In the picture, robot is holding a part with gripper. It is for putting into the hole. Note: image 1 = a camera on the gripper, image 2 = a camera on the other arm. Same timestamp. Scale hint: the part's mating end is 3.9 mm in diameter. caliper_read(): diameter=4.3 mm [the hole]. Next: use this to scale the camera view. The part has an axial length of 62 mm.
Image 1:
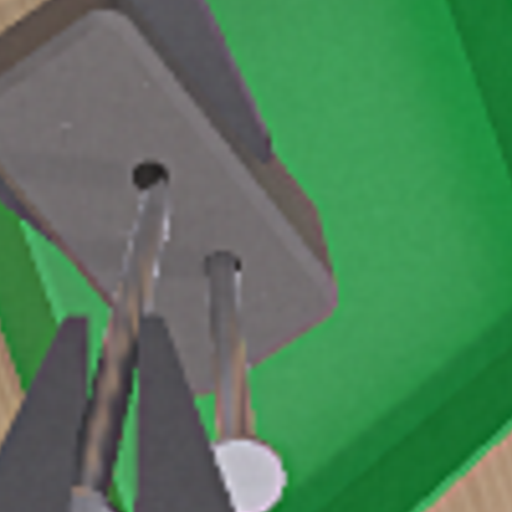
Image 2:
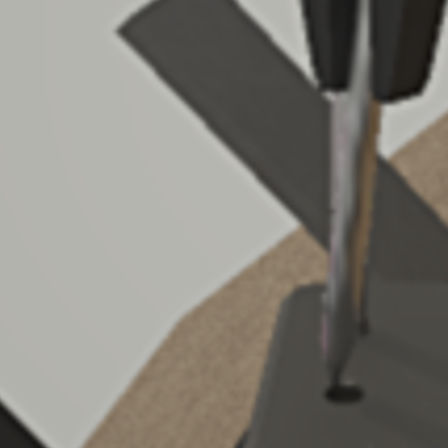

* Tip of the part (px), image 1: x=162, y=179
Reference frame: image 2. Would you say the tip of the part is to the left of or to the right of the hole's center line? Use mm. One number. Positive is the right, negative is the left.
-1.2
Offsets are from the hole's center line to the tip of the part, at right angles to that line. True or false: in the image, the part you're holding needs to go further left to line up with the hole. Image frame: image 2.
False
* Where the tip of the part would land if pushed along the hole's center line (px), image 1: x=162, y=178
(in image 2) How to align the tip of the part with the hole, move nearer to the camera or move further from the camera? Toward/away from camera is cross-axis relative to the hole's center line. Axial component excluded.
Nearer
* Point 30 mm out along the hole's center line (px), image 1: x=148, y=307
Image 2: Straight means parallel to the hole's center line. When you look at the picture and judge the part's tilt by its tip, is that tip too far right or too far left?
The tip is too far left.
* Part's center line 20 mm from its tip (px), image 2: x=351, y=220
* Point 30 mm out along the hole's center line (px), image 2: x=340, y=130
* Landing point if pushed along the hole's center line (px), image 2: x=333, y=387
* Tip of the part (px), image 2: x=333, y=386
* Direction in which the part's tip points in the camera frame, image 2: [-0.11, 0.96, 0.26]
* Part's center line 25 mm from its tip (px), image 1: x=135, y=289
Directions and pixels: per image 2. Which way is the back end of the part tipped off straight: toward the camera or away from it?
The back end is tipped toward the camera.
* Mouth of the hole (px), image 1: x=149, y=178
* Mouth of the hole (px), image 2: x=344, y=392
